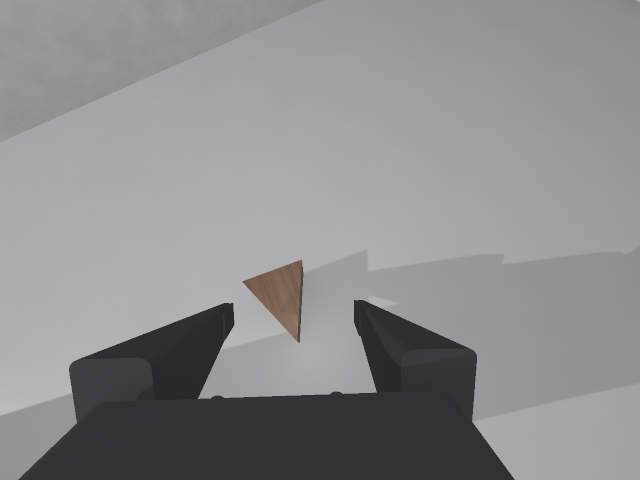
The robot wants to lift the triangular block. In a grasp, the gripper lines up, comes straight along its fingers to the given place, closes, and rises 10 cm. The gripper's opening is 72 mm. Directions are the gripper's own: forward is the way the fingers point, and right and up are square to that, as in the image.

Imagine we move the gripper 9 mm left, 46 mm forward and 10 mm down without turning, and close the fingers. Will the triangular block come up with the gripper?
Yes

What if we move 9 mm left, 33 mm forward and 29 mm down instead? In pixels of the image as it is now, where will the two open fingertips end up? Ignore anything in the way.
[235, 334] and [333, 331]

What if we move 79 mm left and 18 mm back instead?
[72, 331] and [212, 328]

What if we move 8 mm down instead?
[234, 326] and [353, 323]

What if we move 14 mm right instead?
[257, 313] and [376, 310]

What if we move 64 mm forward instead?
[254, 282] and [341, 280]

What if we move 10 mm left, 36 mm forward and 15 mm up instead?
[232, 273] and [332, 271]

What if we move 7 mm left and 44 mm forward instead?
[239, 290] and [335, 288]

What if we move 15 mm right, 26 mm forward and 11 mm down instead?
[267, 312] and [369, 310]
